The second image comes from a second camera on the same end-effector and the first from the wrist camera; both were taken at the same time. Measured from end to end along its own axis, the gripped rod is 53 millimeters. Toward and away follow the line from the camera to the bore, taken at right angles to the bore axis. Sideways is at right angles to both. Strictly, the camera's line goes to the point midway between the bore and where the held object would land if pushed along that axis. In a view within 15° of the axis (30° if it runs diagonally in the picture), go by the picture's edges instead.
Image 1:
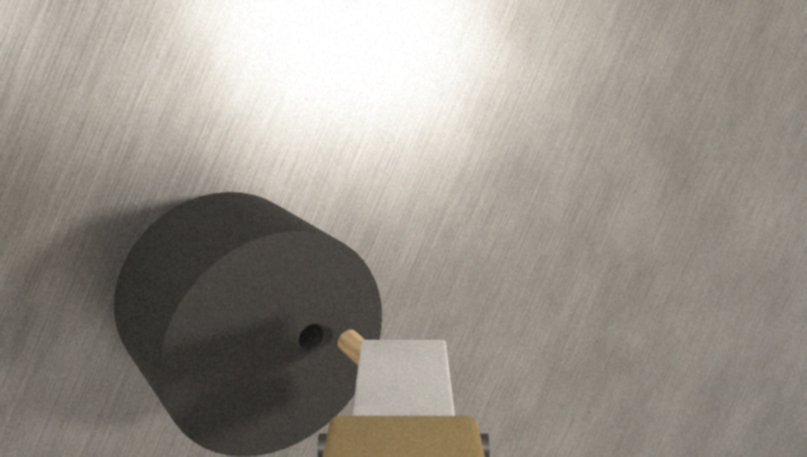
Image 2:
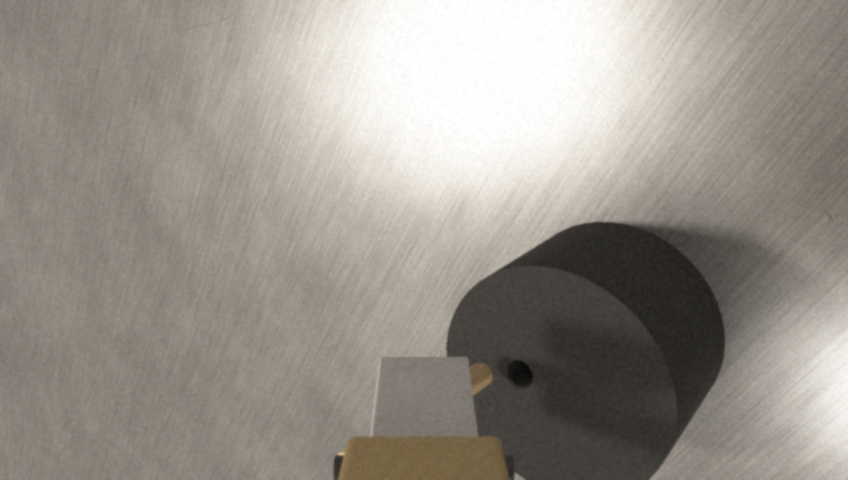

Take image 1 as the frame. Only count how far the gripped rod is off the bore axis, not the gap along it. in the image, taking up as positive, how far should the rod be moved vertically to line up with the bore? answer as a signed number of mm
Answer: -5.4 mm

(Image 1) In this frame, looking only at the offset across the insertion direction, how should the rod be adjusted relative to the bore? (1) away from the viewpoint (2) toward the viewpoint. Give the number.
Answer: 2

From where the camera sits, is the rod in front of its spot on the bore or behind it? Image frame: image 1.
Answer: behind

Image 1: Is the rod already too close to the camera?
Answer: No
